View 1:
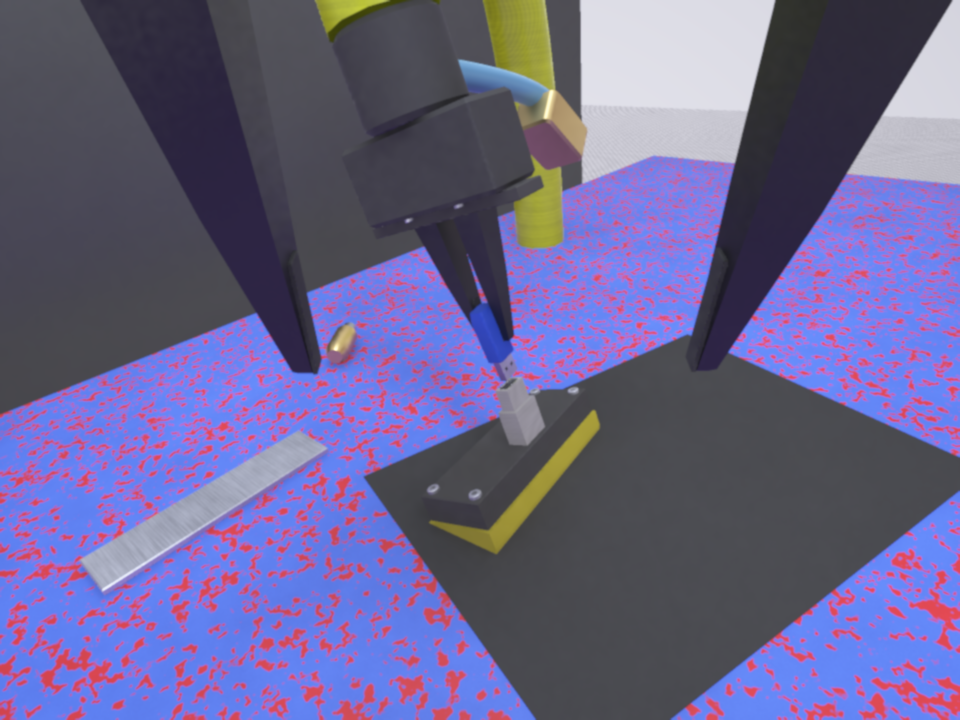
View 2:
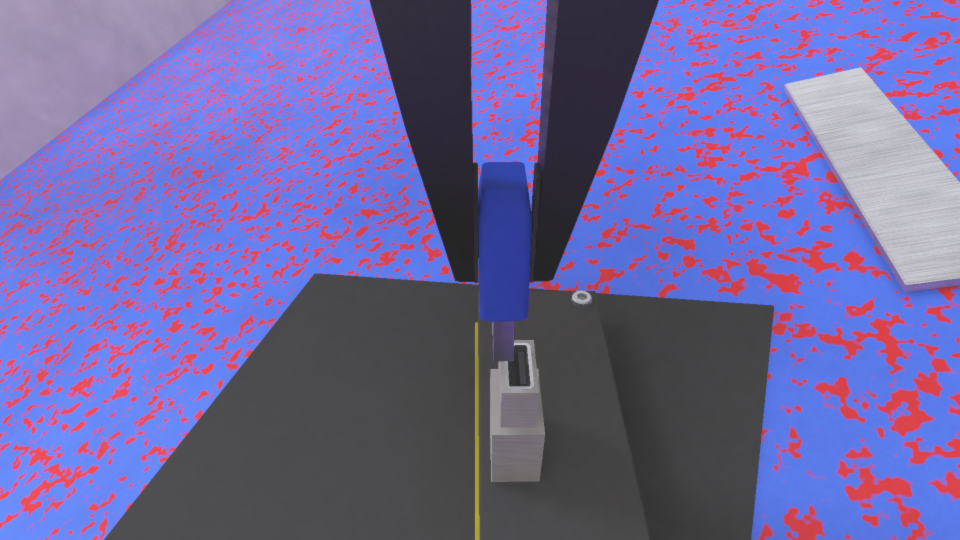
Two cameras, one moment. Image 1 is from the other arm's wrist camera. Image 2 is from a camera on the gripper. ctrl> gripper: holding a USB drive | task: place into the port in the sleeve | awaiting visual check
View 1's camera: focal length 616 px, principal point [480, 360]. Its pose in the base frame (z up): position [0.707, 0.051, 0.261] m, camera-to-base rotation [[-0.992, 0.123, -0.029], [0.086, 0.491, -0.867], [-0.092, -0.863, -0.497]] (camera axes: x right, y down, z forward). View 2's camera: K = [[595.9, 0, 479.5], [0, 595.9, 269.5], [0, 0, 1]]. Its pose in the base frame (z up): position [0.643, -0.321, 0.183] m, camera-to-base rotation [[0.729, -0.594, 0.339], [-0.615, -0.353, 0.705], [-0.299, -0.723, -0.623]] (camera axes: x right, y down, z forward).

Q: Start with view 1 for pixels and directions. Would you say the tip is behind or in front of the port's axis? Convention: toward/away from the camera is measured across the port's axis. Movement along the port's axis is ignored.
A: in front
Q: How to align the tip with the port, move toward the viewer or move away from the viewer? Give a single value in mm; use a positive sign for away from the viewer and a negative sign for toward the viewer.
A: 3.4
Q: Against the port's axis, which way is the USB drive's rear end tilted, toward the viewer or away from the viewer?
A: toward
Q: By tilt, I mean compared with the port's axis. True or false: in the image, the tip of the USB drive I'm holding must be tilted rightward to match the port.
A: False
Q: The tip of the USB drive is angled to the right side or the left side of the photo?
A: It is angled to the right side.
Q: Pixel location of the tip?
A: [509, 375]
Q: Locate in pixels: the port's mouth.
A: [508, 383]
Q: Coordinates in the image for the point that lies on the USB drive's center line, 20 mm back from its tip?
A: [496, 343]
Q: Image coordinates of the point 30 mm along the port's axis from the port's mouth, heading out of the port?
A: [491, 334]
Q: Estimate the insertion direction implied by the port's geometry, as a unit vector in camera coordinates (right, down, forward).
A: [0.33, 0.89, 0.32]
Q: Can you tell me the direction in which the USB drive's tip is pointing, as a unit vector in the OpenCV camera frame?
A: [0.38, 0.84, 0.39]
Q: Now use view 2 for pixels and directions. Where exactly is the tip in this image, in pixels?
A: [502, 343]
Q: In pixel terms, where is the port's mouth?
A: [518, 365]
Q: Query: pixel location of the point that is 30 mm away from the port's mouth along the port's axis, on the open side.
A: [524, 266]
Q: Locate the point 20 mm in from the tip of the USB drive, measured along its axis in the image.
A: [503, 270]
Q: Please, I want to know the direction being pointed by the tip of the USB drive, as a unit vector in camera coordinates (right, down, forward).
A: [0.01, 0.82, 0.57]
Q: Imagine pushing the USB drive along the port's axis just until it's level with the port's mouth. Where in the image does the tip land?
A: [501, 361]
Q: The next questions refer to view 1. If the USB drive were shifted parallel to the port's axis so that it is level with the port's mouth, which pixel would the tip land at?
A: [513, 384]
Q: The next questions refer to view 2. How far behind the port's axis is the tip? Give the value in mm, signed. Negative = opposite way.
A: 1.0
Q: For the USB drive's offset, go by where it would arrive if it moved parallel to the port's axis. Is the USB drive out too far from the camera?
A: Yes
